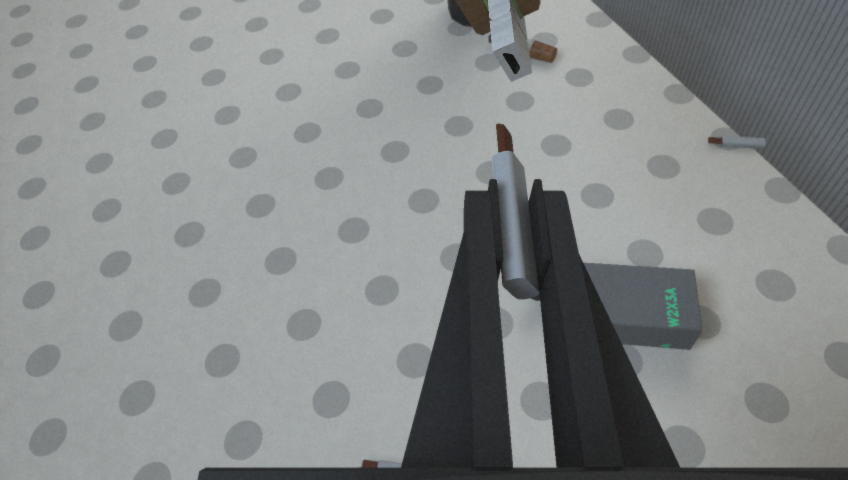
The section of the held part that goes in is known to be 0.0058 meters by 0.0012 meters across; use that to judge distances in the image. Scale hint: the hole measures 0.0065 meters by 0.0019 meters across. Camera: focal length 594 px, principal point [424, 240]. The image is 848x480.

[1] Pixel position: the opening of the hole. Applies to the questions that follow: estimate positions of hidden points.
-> [512, 62]
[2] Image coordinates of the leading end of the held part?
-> [504, 130]
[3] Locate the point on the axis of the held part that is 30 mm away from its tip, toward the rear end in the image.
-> [518, 266]
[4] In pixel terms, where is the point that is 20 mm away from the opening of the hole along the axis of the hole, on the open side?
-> [520, 136]
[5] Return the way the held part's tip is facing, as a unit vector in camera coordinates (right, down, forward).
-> [0.00, -0.84, 0.54]
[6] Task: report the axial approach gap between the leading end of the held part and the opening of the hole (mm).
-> 17.8 mm
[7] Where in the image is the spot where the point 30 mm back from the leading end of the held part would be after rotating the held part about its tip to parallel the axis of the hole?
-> [518, 268]
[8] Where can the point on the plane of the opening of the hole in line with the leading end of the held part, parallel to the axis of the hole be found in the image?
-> [498, 64]
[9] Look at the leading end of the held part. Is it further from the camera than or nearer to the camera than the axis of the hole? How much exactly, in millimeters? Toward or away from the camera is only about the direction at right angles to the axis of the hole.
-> 0.0 mm
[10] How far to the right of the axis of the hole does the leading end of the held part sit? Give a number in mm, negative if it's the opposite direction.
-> -2.8
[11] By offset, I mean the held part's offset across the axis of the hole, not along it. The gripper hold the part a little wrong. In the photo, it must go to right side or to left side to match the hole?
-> Right side
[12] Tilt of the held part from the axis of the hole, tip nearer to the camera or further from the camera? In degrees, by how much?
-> further, 1.1°
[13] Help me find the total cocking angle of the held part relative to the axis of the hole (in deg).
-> 1.1°
